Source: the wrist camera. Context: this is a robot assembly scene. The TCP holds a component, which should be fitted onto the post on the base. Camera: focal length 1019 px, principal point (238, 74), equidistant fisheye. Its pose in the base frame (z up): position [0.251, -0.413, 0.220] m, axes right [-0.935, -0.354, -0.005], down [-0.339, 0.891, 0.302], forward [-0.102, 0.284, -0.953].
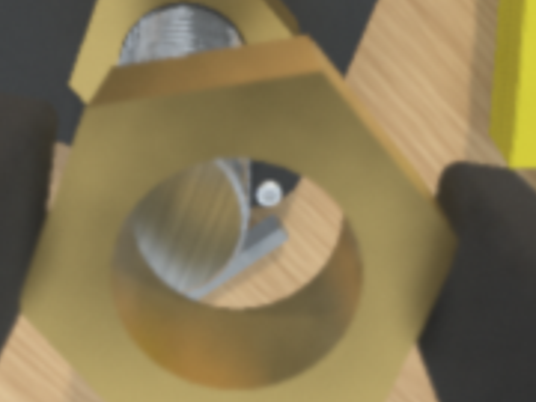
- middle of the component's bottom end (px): (236, 211)
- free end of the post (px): (156, 219)
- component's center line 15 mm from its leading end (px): (236, 259)
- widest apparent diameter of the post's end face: 172 px
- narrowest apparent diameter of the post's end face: 153 px
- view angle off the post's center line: 26.2°
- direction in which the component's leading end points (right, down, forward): [0.00, -0.20, 0.98]
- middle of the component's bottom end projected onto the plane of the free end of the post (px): (237, 182)
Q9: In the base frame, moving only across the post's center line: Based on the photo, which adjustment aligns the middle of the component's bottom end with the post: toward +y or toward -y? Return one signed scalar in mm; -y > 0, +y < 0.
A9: -8.4
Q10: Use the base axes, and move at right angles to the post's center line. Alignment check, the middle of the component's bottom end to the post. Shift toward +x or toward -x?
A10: +x
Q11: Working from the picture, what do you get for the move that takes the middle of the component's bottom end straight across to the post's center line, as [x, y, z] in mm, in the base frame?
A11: [7.7, 8.4, 0.0]
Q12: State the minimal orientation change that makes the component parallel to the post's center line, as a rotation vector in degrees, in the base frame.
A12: [-6, -2, 0]
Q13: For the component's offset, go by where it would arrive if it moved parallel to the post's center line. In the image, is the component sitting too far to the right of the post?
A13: Yes
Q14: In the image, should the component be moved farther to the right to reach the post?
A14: No
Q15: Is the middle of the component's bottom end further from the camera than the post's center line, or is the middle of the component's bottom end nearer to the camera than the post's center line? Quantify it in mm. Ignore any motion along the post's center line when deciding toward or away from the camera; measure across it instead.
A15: nearer, 6.3 mm
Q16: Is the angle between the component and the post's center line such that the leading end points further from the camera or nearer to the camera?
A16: further
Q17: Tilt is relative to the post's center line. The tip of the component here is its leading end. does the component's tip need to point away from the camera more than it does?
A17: no
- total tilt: 6.1°
